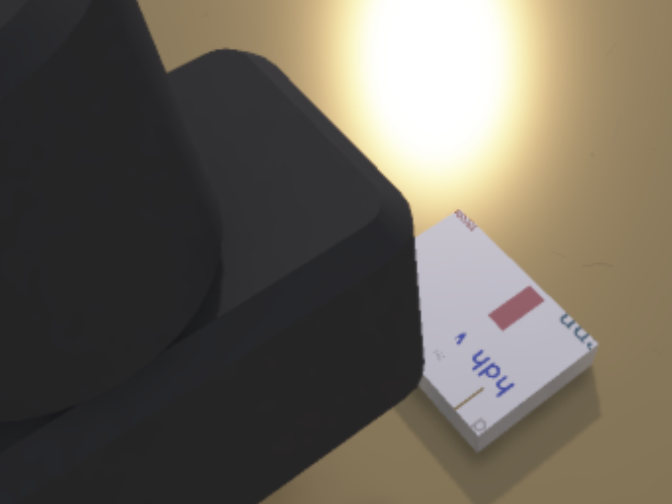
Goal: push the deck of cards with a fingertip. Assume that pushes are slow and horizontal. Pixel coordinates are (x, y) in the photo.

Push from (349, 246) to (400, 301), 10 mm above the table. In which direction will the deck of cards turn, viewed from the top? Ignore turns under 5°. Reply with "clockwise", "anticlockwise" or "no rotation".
anticlockwise
